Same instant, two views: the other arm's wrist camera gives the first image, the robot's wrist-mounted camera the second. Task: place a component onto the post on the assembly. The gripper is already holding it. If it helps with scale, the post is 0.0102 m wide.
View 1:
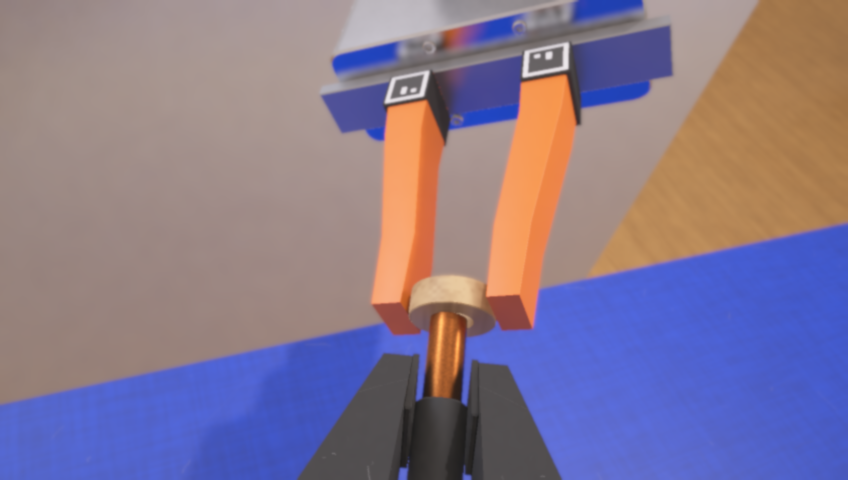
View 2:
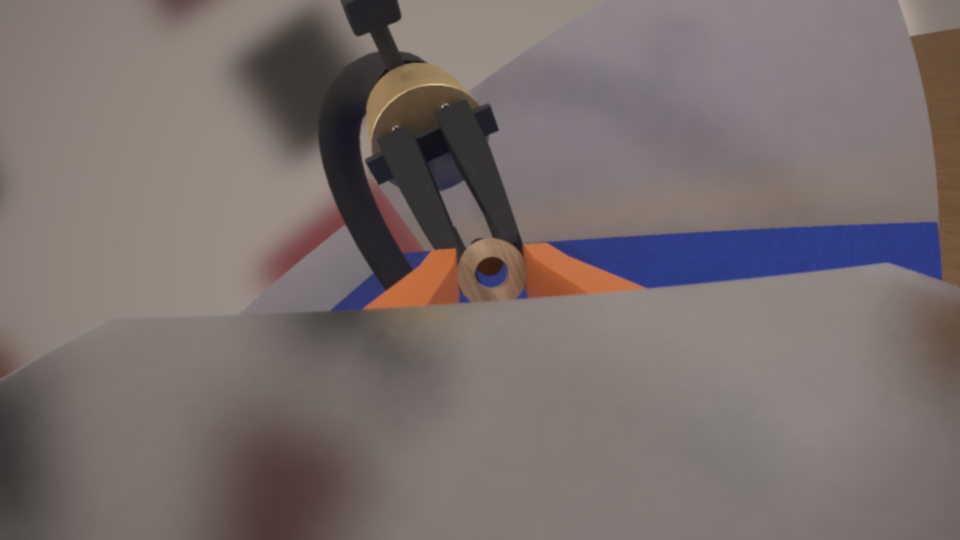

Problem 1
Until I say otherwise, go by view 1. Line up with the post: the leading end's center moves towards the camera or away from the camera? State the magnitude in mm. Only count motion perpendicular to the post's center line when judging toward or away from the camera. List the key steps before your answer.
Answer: Leading end at [452, 321], post at [448, 319]
Gap along the axis ≈ 1.0 mm
Pushed straight on, it lands at [451, 324]
Its miss has a component of 4.6 px away from the camera
Scale that way ≈ 1.46 px/mm
Offset = 4.6 / 1.46 = 3.2 mm
So: towards, 3.2 mm
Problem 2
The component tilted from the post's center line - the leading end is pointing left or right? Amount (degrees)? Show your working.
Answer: Leading end at [452, 321]
10 mm back along its center line: [454, 288]
If it were straight, that would be at [454, 288]
The difference has a component of 0.0 px left
At about 3.54 px/mm, that's 0.0 / 3.54 = 0.0 mm
Its back end leans asin(0.0 / 10) = 0° that way
So: 0°
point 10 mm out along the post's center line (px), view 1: [451, 286]
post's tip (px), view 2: [489, 262]
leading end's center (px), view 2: [490, 271]
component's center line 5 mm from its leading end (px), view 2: [491, 273]
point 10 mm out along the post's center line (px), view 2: [491, 264]
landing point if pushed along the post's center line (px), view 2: [490, 271]
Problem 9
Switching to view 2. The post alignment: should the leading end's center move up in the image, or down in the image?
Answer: up
